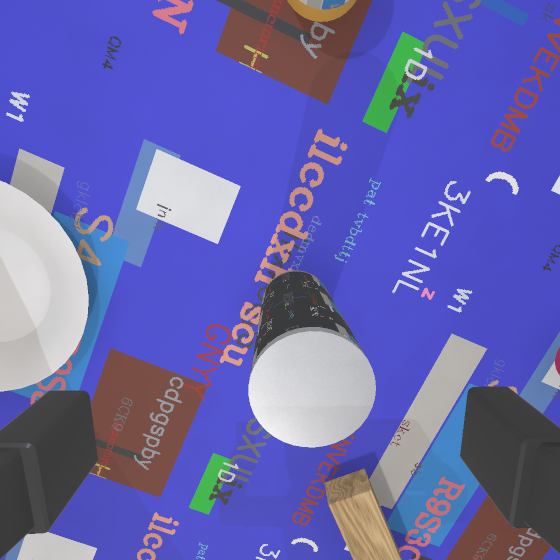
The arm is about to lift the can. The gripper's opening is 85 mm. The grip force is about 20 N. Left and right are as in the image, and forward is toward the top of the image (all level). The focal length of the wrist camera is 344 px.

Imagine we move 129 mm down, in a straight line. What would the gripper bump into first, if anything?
The can

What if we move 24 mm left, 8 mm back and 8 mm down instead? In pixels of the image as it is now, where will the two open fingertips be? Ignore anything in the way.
[19, 435] and [349, 432]
